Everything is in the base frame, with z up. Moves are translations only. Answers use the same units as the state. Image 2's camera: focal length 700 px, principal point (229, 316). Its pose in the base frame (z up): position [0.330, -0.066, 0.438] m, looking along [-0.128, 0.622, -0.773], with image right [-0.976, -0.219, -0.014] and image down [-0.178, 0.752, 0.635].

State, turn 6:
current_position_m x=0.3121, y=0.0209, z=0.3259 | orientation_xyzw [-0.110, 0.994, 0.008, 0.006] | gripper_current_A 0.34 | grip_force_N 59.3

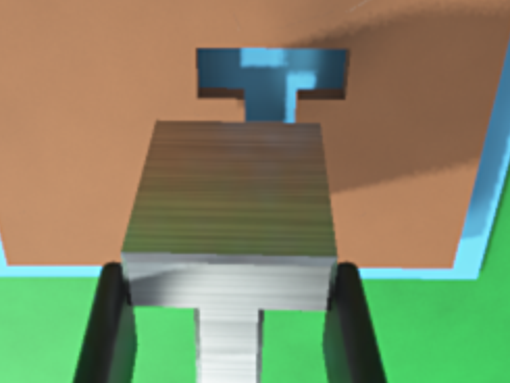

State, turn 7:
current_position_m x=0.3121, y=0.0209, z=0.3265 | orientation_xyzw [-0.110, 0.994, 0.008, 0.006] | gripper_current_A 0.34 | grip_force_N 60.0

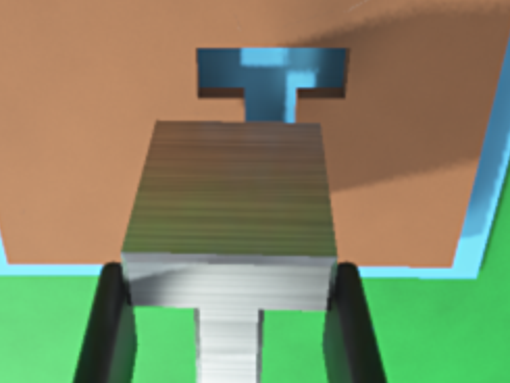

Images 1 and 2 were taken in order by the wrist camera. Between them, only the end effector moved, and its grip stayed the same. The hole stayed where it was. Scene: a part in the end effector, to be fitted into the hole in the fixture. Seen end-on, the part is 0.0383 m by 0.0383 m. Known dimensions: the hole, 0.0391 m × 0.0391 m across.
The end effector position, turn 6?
x=0.3121, y=0.0209, z=0.3259
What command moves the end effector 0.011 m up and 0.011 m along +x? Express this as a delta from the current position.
x=0.0110, y=0.0000, z=0.0110
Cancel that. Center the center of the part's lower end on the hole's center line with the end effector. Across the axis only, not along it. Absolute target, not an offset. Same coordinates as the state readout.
x=0.3055, y=0.0108, z=0.3265
